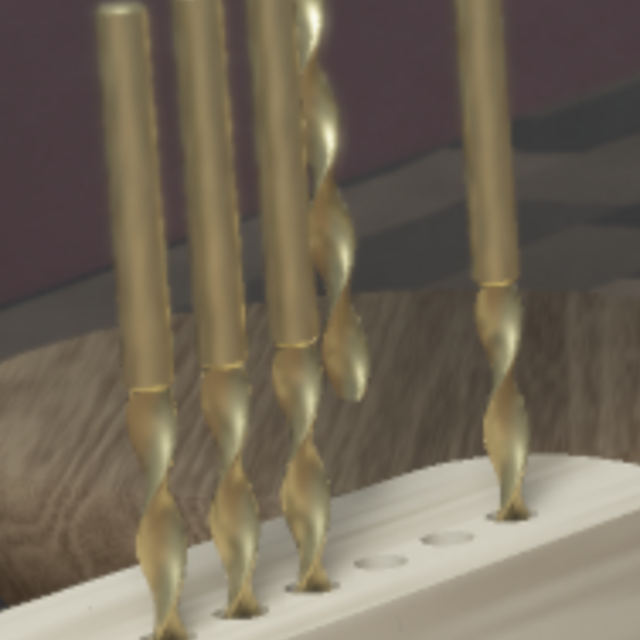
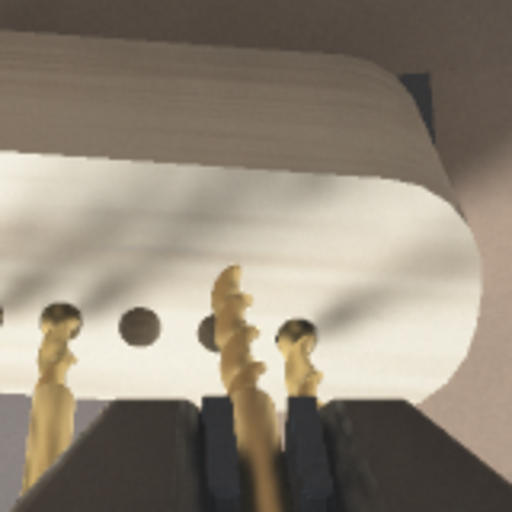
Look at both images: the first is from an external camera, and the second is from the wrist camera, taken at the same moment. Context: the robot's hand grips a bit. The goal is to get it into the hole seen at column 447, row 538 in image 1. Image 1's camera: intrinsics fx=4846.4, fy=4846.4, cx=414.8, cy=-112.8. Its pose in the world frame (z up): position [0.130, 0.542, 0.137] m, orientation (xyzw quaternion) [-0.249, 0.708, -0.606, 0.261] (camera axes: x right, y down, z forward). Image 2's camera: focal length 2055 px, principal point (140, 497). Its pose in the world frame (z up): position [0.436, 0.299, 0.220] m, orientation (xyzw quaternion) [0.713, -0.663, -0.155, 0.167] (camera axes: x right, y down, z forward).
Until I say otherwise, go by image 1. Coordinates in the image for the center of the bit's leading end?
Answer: (351, 396)
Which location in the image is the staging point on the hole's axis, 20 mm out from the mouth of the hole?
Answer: (429, 272)
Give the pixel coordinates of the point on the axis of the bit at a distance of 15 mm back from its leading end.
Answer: (325, 198)
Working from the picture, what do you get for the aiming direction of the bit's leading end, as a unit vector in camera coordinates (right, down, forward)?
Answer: [0.13, 0.99, 0.08]
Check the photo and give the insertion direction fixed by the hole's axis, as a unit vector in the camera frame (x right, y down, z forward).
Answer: [0.07, 0.99, 0.13]
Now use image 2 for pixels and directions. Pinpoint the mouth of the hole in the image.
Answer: (218, 332)
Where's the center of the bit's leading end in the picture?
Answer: (229, 282)
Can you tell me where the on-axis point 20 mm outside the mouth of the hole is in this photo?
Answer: (226, 422)
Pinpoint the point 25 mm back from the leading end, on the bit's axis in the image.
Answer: (244, 375)
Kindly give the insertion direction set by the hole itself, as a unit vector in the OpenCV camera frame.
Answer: [0.00, -0.44, 0.90]
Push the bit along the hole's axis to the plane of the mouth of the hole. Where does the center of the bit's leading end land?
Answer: (225, 244)
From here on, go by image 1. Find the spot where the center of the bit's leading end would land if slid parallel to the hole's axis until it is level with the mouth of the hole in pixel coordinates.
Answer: (360, 524)
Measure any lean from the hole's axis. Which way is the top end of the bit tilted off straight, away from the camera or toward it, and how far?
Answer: Away from the camera, 3 degrees
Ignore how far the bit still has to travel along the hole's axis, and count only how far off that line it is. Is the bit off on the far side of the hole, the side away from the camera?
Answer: Yes
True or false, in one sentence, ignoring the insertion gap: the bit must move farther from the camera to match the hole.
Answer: False, it must not move farther from the camera.
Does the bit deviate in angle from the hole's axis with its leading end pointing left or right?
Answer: Right
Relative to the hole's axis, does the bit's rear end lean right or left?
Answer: Left
